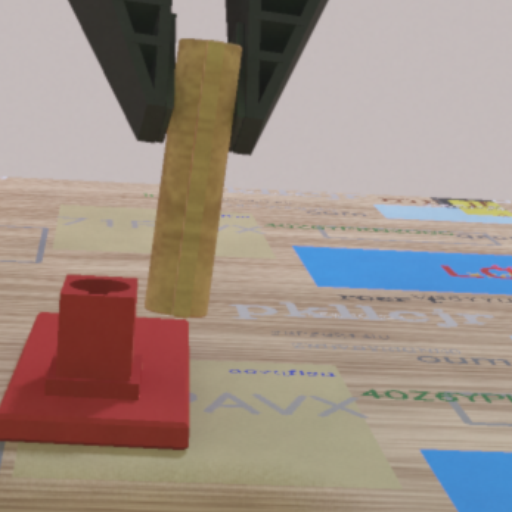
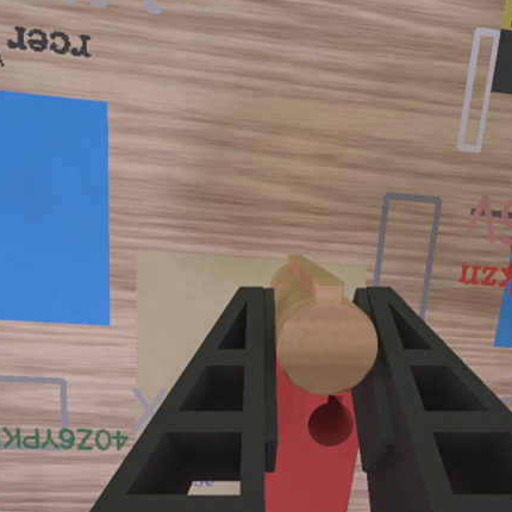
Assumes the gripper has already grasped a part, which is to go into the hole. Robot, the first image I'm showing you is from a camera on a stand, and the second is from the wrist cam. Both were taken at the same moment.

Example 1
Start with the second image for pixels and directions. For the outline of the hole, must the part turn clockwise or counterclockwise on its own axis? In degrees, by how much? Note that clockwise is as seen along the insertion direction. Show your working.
Across its tip, its midline runs from (269, 288) to (318, 288)
Matched to the hole, that would run from (269, 285) to (317, 291)
So it's rolled about 7° counterclockwise
So: clockwise, 7°

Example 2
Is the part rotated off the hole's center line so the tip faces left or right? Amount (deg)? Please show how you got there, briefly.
Tip at (293, 288)
50 mm back along its center line: (322, 341)
If it were straight, that would be at (357, 299)
The difference has a component of 31.9 px left
At about 7.42 px/mm, that's 31.9 / 7.42 = 4.3 mm
Its back end leans asin(4.3 / 50) = 5° that way, so its tip points right
So: right, 5°

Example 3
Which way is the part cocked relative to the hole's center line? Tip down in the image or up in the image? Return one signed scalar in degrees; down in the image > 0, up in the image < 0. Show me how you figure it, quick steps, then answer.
Tip at (293, 288)
50 mm back along its center line: (322, 341)
If it were straight, that would be at (357, 299)
The difference has a component of 41.5 px down in the image
At about 7.57 px/mm, that's 41.5 / 7.57 = 5.5 mm
Its back end leans asin(5.5 / 50) = 6° that way, so its tip points up in the image
So: -6

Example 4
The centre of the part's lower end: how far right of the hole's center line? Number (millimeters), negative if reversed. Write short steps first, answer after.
Tip at (293, 288), hole at (331, 424)
Gap along the axis ≈ 3.7 mm
Pushed straight in, it lands at (291, 287)
Its miss has a component of 43.3 px left
Scale that way ≈ 3.56 px/mm
Offset = 43.3 / 3.56 = 12.2 mm
So: -12.2

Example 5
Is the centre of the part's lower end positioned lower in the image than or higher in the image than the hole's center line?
higher
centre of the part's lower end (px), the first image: (175, 312)
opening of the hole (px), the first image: (100, 285)
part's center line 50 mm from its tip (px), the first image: (208, 61)
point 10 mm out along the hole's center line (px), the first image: (102, 241)
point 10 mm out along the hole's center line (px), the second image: (340, 438)
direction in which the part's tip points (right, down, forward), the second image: [0.00, -0.31, 0.95]
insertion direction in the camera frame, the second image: [-0.09, -0.20, 0.98]
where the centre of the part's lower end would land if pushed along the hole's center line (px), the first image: (174, 330)

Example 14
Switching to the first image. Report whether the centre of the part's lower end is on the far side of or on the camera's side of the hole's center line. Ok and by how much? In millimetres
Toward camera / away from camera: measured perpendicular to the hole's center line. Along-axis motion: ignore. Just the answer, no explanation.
camera's side, 37.6 mm
